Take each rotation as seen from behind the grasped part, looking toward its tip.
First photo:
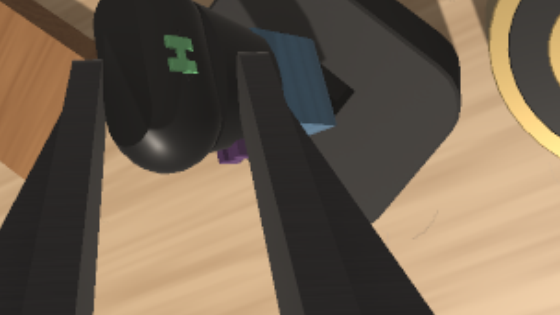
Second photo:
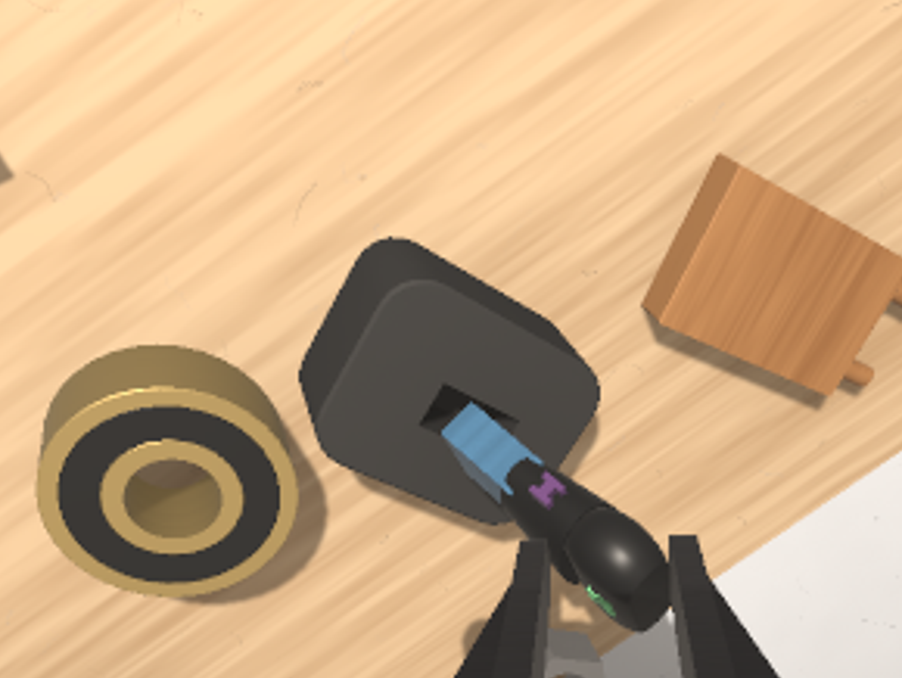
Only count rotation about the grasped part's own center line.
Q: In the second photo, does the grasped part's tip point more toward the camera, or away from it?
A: away
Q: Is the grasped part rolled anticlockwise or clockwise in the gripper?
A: anticlockwise
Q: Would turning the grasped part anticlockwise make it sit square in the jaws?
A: no
